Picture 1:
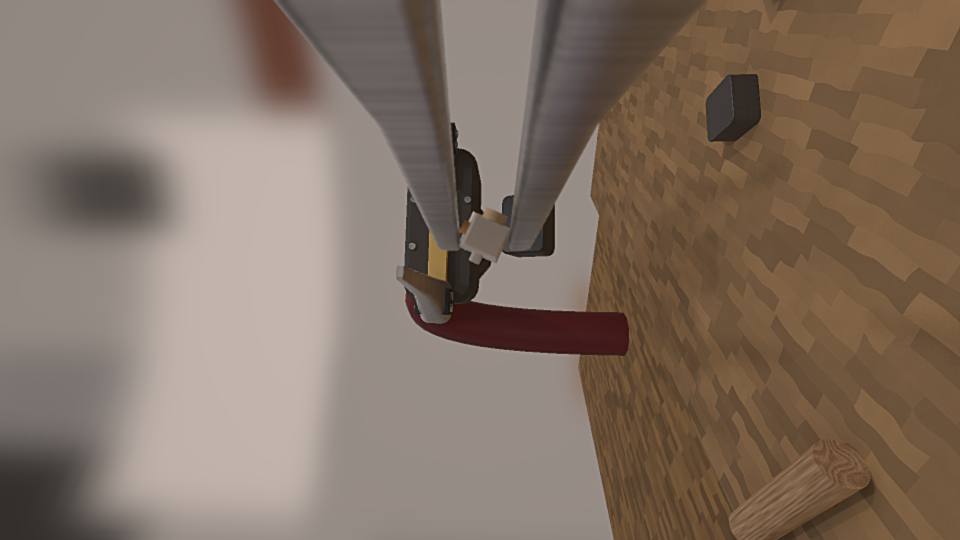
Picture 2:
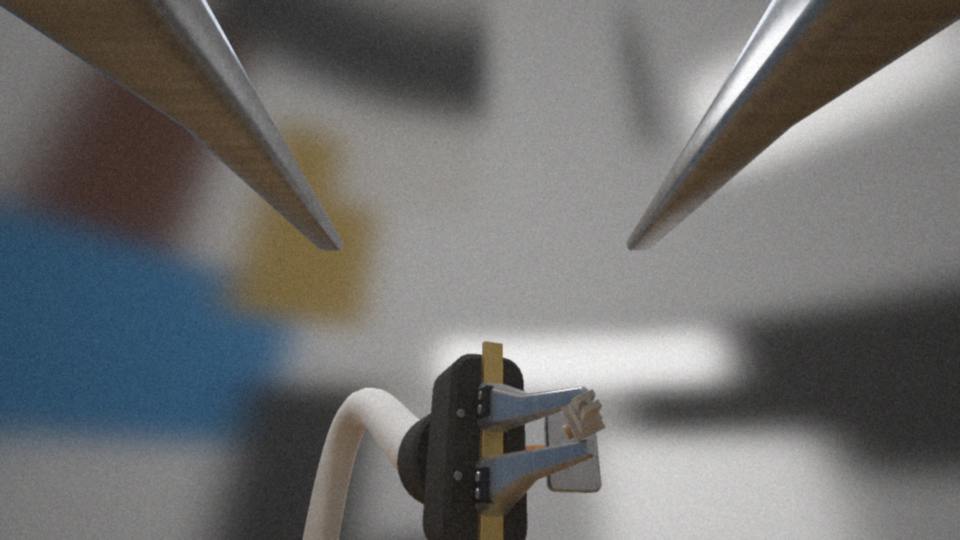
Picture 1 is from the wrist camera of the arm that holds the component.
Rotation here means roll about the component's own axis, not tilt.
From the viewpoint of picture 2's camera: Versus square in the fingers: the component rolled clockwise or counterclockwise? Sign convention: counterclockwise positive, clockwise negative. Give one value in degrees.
25

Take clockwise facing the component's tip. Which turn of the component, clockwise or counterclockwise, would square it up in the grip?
clockwise

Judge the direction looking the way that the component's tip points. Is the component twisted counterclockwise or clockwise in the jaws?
clockwise

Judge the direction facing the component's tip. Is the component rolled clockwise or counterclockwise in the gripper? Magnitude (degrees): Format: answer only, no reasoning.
25 deg counterclockwise
